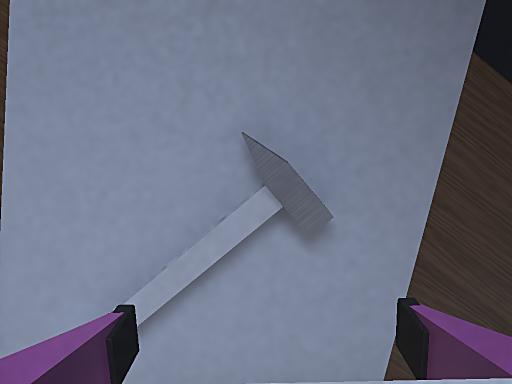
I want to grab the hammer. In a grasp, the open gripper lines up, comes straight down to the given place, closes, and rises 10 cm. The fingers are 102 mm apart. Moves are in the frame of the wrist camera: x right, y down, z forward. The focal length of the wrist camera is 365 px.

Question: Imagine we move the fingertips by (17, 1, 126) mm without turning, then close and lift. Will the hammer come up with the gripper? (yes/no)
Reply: no

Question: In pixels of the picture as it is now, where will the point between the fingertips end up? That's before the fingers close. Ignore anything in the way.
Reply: (284, 264)

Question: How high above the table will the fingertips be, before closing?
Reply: 14 mm

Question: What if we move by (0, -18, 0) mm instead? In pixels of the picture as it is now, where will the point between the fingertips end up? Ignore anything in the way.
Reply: (266, 280)

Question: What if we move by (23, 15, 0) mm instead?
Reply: (323, 361)
